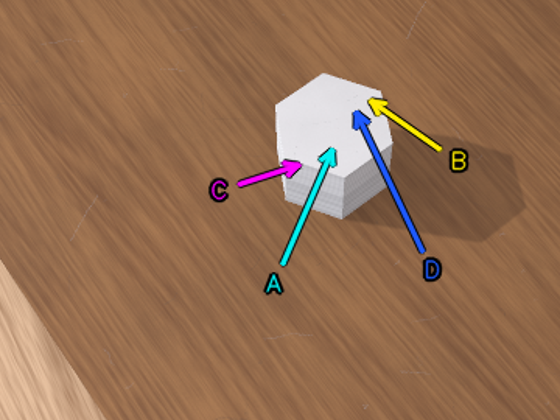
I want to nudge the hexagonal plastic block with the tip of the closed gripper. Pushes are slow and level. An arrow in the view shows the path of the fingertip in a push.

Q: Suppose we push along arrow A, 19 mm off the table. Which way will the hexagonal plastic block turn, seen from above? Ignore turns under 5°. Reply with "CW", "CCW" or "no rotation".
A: no rotation
